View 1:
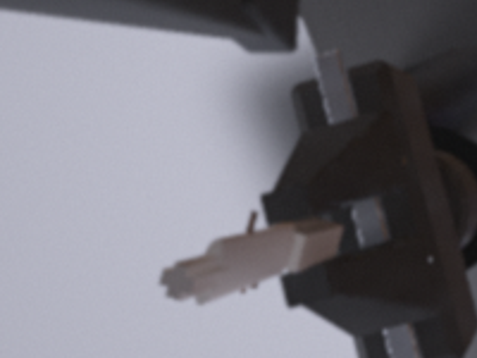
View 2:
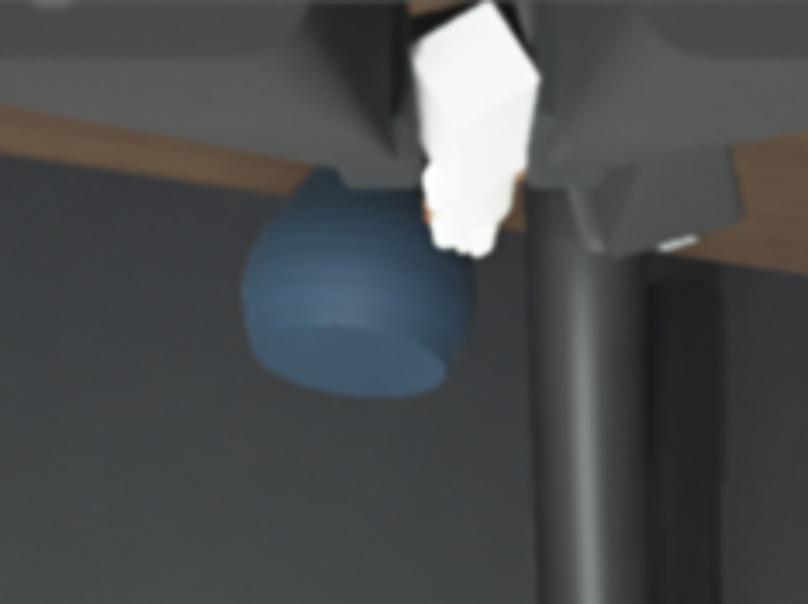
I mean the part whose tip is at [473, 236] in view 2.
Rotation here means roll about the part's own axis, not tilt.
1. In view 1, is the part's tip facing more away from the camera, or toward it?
Toward
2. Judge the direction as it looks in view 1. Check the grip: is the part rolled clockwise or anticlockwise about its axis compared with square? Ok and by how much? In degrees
31 deg clockwise
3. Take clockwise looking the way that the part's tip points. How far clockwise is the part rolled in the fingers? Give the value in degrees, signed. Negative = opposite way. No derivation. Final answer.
-31
